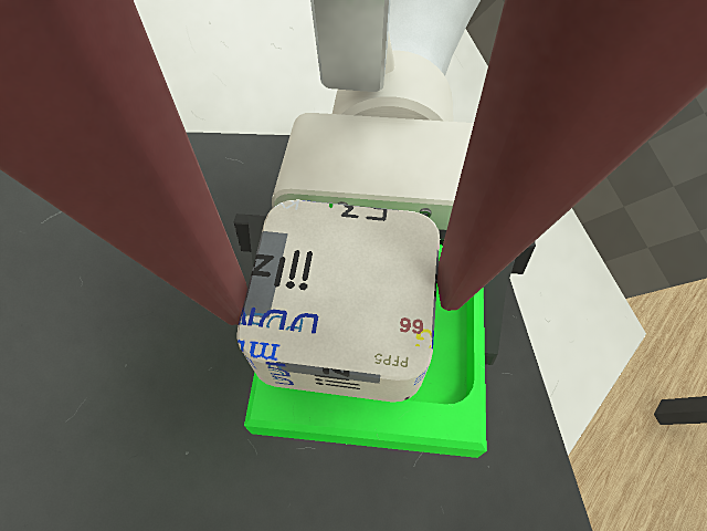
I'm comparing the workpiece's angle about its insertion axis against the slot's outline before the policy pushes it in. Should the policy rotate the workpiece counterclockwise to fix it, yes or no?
Yes.

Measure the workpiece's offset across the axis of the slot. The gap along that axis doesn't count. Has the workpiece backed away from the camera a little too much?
No

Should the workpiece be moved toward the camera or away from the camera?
away from the camera

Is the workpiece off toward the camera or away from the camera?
toward the camera

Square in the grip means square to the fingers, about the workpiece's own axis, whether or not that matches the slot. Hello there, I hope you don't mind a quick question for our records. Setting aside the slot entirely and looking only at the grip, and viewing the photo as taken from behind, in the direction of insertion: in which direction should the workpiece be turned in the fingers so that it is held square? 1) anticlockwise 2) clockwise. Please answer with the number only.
1

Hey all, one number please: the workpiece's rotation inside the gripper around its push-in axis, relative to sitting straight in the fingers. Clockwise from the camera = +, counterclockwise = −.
11°

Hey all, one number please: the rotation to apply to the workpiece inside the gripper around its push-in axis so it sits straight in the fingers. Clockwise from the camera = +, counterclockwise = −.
-11°

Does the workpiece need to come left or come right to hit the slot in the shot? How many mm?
Right, 17.5 mm

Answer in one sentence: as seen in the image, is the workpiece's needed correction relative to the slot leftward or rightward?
Its needed correction is rightward.

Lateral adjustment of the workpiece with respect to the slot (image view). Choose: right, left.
Right
